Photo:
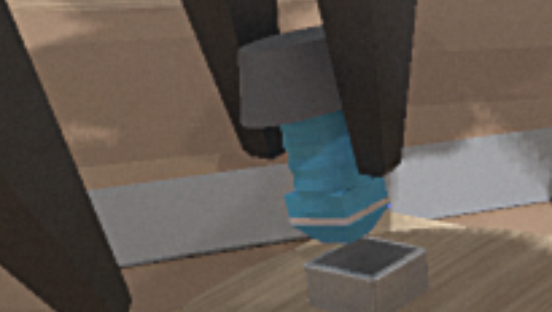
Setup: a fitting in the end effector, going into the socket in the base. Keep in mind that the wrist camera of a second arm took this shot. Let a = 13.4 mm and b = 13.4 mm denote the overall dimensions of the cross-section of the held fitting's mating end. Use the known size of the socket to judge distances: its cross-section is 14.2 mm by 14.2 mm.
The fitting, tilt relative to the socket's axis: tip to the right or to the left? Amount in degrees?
6° right
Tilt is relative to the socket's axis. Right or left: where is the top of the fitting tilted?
left
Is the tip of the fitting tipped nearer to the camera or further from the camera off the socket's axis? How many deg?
6° nearer
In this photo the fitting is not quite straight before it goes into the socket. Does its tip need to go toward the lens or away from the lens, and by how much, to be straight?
Away from the lens, 6°
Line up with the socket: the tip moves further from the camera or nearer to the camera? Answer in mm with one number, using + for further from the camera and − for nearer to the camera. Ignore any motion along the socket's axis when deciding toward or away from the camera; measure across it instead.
-5.1
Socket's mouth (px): (365, 255)
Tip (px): (346, 237)
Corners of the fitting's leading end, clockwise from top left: (321, 243), (343, 231), (371, 231), (350, 243)
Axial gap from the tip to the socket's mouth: 2.1 mm
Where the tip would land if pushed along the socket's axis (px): (347, 247)
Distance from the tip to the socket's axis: 6.0 mm
